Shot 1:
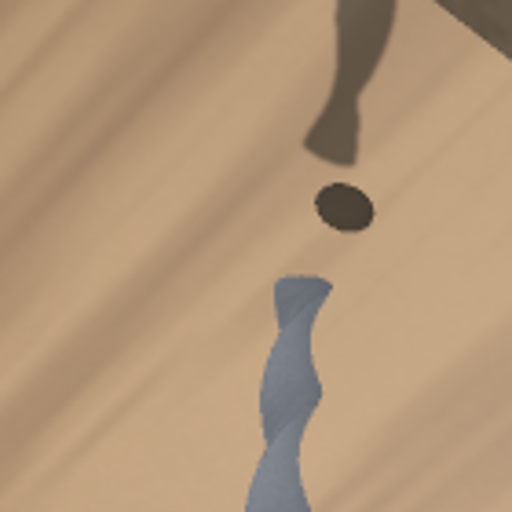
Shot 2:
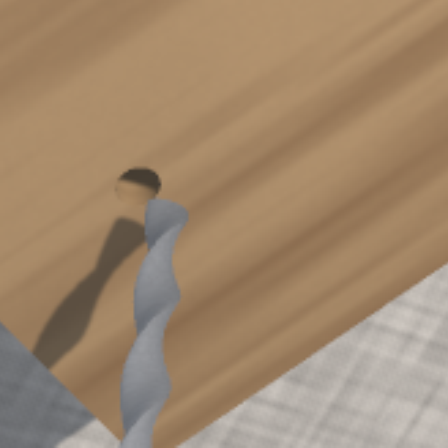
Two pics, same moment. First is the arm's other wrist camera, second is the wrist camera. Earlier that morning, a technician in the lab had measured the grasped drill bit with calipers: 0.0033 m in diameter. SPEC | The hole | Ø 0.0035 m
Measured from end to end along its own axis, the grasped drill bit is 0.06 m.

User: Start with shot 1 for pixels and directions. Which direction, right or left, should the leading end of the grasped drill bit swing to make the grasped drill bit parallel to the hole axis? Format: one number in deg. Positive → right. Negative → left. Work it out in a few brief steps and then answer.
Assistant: Leading end at (303, 286)
10 mm back along its center line: (288, 420)
If it were straight, that would be at (249, 425)
The difference has a component of 34.2 px right
At about 19.55 px/mm, that's 34.2 / 19.55 = 1.7 mm
Its back end leans asin(1.7 / 10) = 10° that way, so its leading end points left
Final answer: 10

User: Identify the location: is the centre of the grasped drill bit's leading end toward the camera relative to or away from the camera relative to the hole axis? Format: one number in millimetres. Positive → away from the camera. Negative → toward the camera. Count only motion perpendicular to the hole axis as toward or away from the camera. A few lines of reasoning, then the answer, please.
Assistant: Shot 1: leading end at (303, 286), hole at (344, 208)
Shot 2: leading end at (168, 208), hole at (138, 186)
Let g be the gap along the axis, d the offset away from shot 1's camera, and s the offset to the right in shot 1
s ≈ -0.6 mm
In shot 1 it looks 4.6 mm out along the axis: 0.69 g + 0.72 d = 4.6
In shot 2 it looks 2.0 mm out along the axis: 0.62 g - 0.56 d - 0.55 s = 2.0
Solving: g = 4.5 mm, d = 2.0 mm
Final answer: 2.0

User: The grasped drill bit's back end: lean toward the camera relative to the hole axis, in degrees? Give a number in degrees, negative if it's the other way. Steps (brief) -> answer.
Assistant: If it were straight, the grasped drill bit would be seen about 46° from end-on
It's seen about 40° from end-on
Its back end leans 46 - 40 = 6° toward the camera, so its leading end points away from the camera
Final answer: 6

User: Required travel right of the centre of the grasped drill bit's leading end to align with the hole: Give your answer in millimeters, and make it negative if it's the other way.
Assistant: 0.6

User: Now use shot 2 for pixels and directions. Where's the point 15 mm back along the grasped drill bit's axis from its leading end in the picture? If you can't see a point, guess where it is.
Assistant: (149, 361)

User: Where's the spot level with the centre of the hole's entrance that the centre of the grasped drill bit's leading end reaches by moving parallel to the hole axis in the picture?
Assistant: (160, 169)

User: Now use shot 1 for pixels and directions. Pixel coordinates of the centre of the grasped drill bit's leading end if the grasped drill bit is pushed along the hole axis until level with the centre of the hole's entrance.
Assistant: (324, 229)

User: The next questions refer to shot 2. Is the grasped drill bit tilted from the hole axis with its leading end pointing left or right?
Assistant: Right

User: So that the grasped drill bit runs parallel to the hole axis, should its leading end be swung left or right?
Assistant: Left
